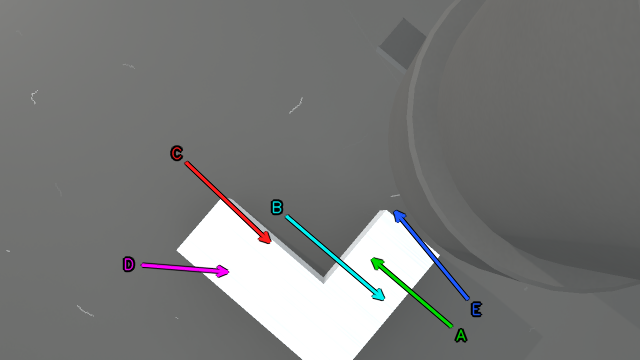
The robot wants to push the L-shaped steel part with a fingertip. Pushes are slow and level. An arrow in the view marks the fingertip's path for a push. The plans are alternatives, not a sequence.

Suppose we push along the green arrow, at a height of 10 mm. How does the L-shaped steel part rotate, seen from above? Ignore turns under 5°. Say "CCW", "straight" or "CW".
CCW

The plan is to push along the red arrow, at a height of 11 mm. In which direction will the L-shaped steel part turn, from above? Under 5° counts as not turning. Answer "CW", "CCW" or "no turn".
no turn
